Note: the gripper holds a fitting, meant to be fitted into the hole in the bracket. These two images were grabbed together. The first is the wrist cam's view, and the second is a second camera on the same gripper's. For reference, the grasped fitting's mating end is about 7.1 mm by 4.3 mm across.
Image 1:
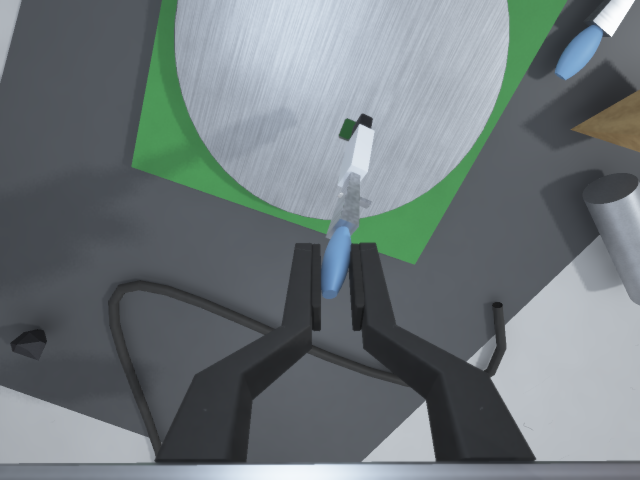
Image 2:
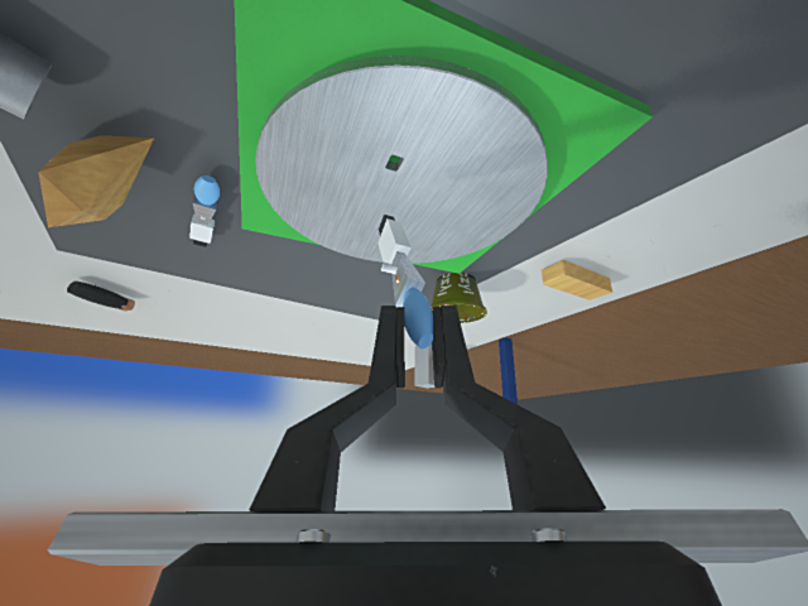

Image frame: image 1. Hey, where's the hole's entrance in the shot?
(348, 130)

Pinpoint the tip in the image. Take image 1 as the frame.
(362, 122)

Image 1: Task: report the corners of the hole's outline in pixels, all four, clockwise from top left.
(345, 117), (358, 123), (350, 142), (337, 137)

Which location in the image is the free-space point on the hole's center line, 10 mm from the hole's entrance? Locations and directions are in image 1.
(350, 135)

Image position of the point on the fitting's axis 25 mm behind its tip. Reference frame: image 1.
(352, 176)

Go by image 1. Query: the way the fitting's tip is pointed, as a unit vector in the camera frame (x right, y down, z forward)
[0.19, -0.81, 0.55]

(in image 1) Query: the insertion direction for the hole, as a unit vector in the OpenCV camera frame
[-0.03, -0.45, 0.89]

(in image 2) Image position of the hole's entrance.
(394, 163)

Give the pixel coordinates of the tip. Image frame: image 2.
(386, 223)

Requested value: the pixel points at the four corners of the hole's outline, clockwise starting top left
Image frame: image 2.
(391, 154), (404, 158), (397, 172), (384, 168)

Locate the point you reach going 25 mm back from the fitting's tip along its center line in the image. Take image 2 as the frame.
(397, 257)

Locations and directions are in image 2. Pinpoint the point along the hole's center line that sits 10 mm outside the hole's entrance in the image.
(393, 184)

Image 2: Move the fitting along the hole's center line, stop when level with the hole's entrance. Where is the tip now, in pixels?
(388, 175)

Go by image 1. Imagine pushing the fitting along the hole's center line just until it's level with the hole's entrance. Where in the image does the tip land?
(355, 112)

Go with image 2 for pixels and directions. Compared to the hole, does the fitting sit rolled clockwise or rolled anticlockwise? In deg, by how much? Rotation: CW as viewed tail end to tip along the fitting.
2 degrees clockwise

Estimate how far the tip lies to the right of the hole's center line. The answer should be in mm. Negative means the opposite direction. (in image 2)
-2.3

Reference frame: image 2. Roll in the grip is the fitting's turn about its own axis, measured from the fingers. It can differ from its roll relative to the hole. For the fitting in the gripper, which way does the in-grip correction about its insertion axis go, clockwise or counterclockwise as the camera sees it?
counterclockwise

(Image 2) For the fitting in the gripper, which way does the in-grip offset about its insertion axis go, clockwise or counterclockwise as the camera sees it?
clockwise

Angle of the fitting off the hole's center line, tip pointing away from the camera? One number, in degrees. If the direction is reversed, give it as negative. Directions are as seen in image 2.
30

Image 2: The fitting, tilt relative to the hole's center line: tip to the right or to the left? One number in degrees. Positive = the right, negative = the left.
-10

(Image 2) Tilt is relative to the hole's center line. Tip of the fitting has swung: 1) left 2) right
1

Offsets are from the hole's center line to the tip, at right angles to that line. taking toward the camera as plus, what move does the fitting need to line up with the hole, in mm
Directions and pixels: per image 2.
+7.1 mm

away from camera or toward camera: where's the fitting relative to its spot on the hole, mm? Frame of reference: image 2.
away from camera, 7.1 mm

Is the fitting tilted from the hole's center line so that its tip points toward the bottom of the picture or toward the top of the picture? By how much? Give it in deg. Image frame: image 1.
29 degrees up
